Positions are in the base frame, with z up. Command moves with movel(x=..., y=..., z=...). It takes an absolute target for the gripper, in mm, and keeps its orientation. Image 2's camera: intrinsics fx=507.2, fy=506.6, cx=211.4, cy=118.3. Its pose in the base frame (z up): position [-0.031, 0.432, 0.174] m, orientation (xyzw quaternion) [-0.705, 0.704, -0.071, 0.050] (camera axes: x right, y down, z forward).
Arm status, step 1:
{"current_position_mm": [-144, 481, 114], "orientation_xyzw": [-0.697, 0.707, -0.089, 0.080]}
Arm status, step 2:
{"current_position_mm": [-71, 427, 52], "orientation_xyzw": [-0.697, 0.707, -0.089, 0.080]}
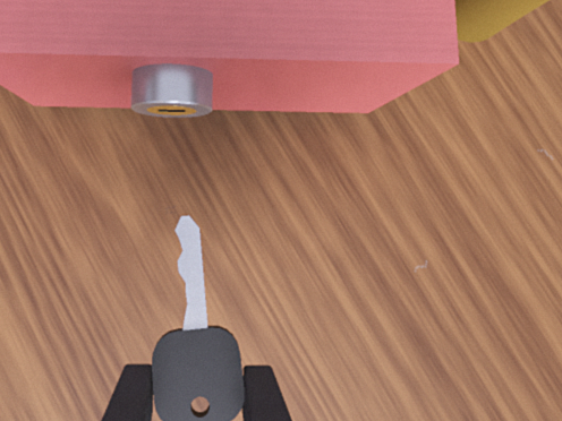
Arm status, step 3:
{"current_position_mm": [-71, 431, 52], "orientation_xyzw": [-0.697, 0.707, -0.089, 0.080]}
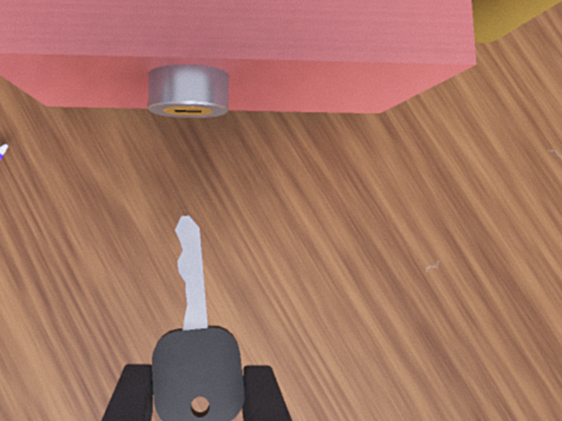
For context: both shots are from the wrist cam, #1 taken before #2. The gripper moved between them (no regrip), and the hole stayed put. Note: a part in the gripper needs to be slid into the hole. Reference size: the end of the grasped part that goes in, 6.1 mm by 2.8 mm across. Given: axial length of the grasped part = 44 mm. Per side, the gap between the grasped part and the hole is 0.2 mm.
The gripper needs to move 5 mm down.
movel(x=-71, y=431, z=47)
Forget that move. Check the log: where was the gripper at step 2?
[-71, 427, 52]
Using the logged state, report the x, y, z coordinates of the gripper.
[-71, 431, 52]
